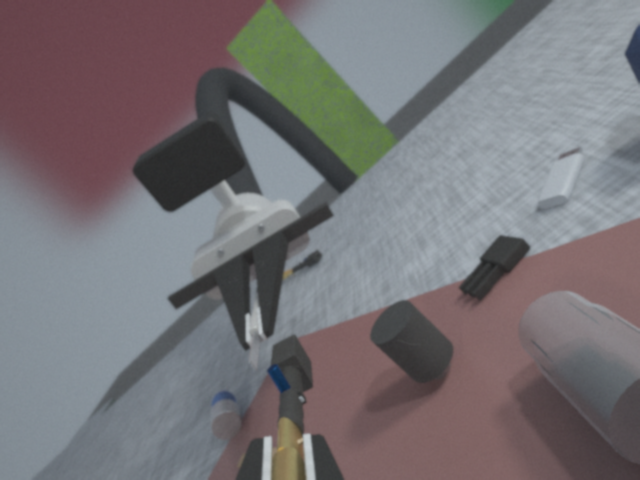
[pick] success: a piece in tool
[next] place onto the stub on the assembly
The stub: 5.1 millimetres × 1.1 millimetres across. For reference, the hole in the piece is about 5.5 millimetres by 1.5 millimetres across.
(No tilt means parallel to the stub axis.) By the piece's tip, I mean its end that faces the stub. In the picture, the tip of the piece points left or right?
right
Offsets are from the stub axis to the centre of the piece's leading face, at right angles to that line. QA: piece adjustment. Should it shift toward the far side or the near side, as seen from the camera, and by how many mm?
Far side, 8.1 mm
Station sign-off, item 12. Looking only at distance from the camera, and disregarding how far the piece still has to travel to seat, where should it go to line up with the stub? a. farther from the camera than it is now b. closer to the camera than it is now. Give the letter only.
a
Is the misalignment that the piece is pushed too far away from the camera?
No
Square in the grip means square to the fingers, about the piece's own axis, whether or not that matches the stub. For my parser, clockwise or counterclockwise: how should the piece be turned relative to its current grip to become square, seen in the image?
clockwise
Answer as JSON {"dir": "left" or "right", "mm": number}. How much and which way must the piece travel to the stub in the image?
{"dir": "left", "mm": 15.7}
